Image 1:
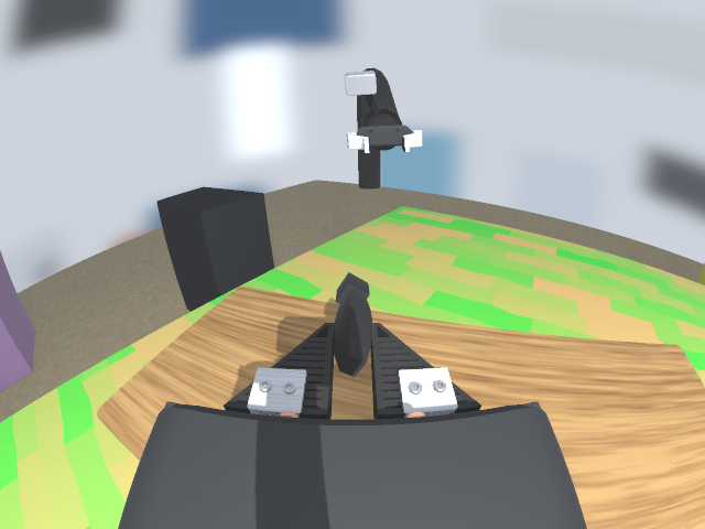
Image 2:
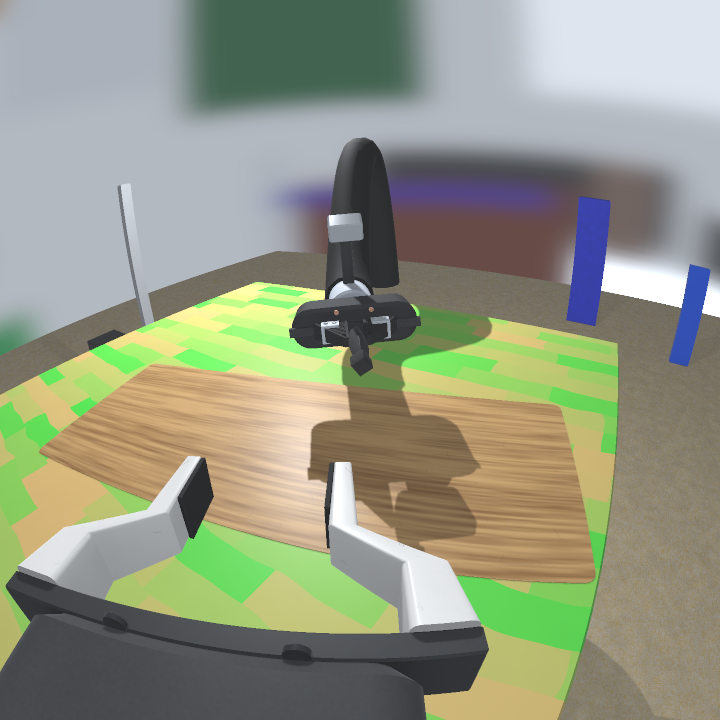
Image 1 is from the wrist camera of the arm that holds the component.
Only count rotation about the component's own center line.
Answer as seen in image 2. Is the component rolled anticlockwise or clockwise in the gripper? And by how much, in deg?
32 degrees anticlockwise

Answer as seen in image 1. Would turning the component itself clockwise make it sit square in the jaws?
No

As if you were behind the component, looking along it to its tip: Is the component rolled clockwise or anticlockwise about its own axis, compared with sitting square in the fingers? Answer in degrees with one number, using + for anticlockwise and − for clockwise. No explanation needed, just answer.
-32

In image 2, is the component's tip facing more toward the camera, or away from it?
Toward

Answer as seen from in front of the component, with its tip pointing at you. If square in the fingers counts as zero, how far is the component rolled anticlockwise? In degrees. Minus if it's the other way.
32
